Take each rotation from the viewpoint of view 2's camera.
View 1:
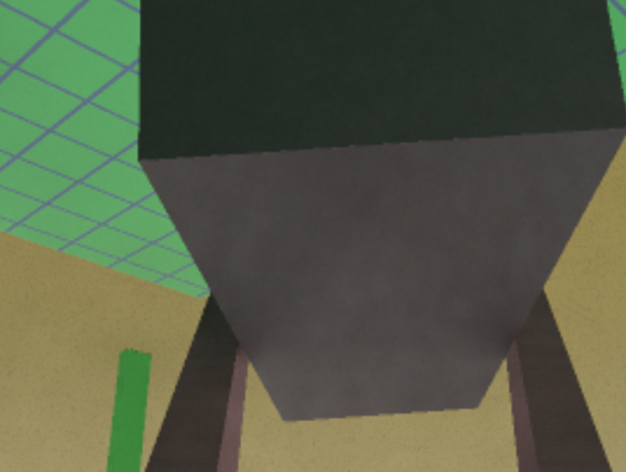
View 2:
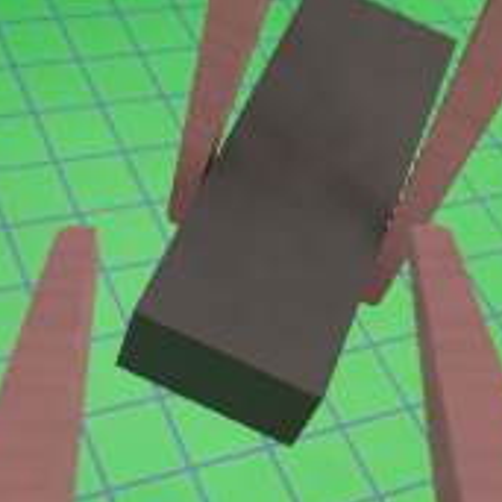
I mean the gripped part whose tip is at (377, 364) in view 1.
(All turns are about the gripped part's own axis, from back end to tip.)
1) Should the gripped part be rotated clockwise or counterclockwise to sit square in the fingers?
Counterclockwise
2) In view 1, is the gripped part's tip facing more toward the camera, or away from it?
Away
